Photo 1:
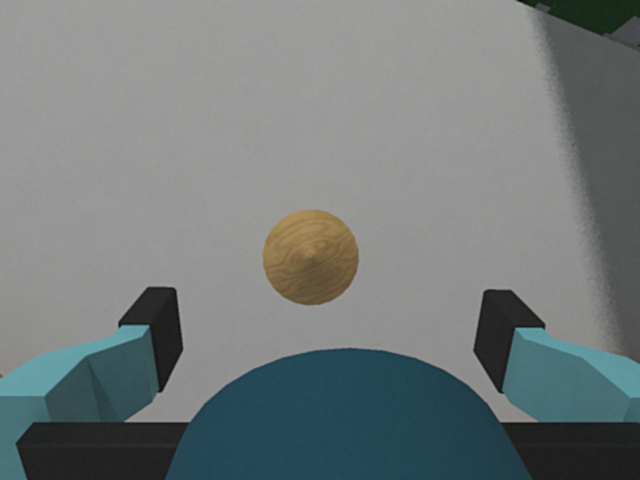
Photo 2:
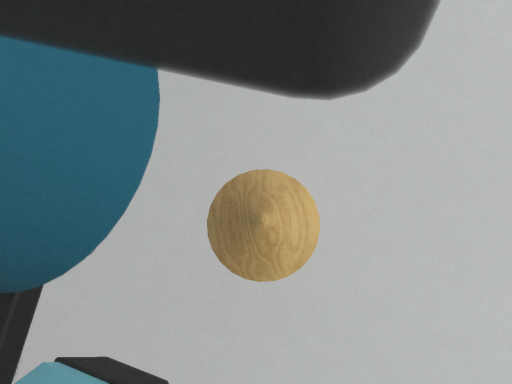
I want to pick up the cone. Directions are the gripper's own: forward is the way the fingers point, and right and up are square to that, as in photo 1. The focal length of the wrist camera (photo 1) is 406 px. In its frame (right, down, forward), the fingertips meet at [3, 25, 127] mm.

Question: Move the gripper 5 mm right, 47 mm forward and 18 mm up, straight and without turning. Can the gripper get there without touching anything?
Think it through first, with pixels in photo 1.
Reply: Path of the gripper's tip: [330, 320] to [338, 219]
Height above the table: 56 mm to 21 mm
Nothing is in the way.
Answer: Yes
